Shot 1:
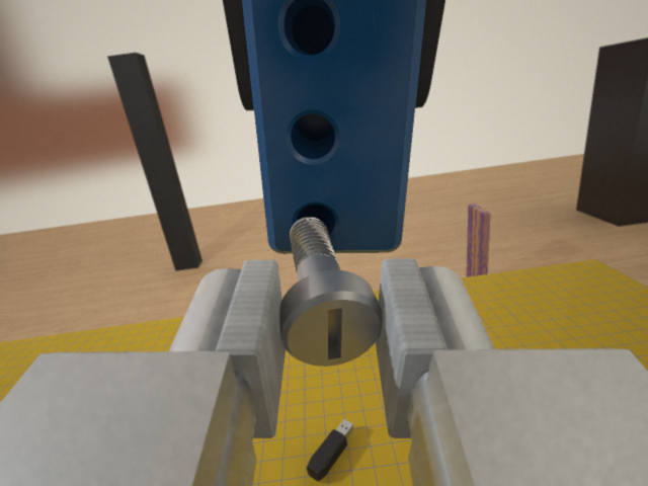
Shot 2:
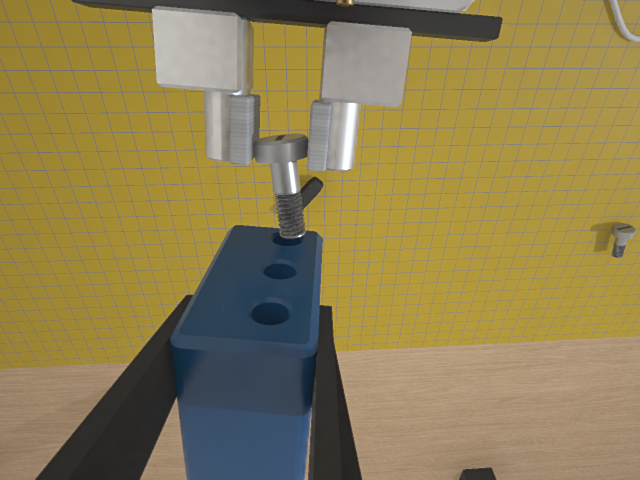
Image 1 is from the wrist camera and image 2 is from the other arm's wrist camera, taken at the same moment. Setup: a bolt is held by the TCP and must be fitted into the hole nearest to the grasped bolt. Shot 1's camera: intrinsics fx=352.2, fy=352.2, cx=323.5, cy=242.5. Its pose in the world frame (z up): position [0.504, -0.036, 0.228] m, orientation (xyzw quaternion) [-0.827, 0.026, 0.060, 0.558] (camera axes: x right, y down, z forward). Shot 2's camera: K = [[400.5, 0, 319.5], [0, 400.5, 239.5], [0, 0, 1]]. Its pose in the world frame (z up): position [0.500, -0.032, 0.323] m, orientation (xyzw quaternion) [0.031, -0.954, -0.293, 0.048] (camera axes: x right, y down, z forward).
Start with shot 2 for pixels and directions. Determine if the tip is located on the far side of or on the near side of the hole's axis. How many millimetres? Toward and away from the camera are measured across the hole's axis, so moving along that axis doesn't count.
Far side, 1.7 mm
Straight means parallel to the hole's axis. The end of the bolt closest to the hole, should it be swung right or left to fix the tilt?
It should be swung left.
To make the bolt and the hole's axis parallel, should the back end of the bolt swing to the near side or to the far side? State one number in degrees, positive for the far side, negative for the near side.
-5
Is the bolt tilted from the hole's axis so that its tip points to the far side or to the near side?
Near side
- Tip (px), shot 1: [308, 232]
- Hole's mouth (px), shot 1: [315, 224]
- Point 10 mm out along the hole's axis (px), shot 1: [314, 242]
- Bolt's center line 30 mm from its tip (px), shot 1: [329, 314]
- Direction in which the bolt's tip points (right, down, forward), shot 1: [-0.17, -0.55, 0.82]
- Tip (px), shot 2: [293, 233]
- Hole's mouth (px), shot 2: [287, 238]
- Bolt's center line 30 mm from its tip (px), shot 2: [282, 153]
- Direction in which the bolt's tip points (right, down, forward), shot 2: [0.10, 0.92, 0.37]
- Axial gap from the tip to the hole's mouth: 1.0 mm
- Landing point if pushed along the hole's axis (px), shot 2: [292, 236]
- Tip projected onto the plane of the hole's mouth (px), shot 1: [308, 230]
